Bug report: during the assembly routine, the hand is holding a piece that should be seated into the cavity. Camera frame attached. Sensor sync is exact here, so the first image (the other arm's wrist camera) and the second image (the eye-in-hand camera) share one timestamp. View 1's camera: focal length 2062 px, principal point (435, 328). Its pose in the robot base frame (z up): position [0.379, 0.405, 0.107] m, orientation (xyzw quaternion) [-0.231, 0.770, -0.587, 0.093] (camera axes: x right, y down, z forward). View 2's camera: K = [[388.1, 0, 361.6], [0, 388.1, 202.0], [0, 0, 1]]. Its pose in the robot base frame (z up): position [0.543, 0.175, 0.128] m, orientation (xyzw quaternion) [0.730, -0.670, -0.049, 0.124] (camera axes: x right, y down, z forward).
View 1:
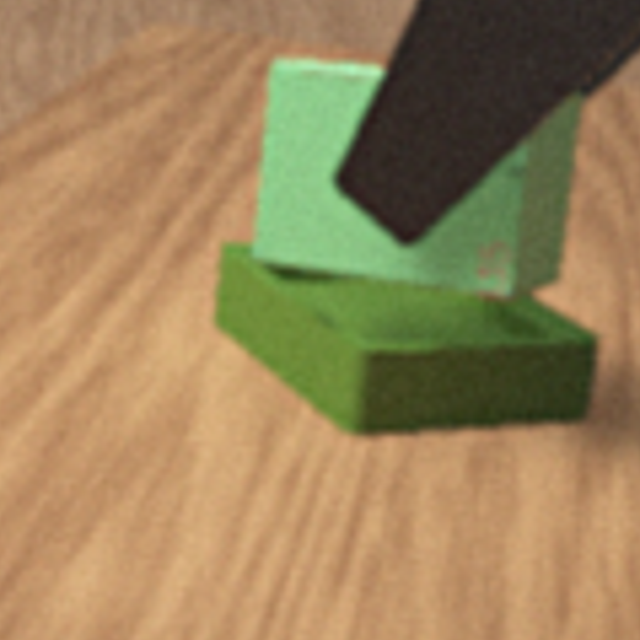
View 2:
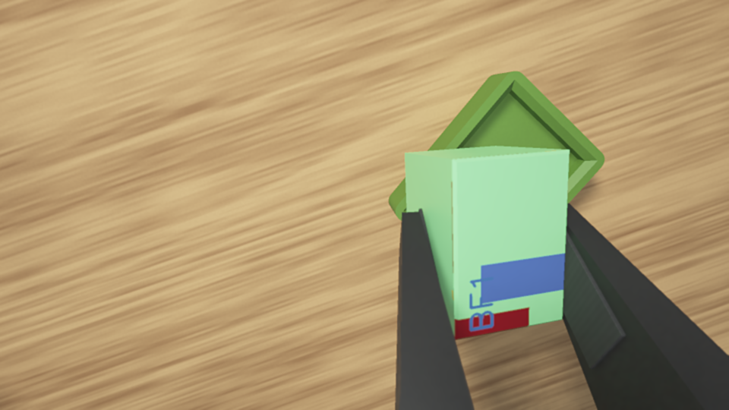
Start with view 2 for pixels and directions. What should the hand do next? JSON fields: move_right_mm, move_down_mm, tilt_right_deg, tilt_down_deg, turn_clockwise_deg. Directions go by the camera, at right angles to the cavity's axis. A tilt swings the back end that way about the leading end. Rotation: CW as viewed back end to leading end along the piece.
{"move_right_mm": 18.2, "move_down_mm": -7.6, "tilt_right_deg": -8, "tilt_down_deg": 4, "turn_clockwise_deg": 42}
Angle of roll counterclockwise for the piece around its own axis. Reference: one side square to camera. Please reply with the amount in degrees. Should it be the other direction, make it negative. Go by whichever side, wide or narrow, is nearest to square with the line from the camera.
+29
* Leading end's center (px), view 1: (409, 274)
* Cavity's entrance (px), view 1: (404, 289)
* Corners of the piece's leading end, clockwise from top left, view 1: (258, 262), (323, 251), (554, 285), (506, 300)
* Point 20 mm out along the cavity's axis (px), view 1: (419, 170)
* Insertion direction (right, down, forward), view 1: [-0.13, 0.95, 0.29]
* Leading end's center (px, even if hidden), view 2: (451, 218)
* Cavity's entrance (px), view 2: (501, 185)
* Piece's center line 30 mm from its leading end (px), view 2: (513, 246)
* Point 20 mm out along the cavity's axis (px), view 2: (534, 201)
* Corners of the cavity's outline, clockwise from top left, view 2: (514, 89), (589, 161), (488, 271), (411, 210)
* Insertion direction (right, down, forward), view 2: [-0.10, -0.25, 0.96]
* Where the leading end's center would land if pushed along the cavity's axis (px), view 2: (443, 210)
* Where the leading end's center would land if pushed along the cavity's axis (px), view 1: (403, 325)
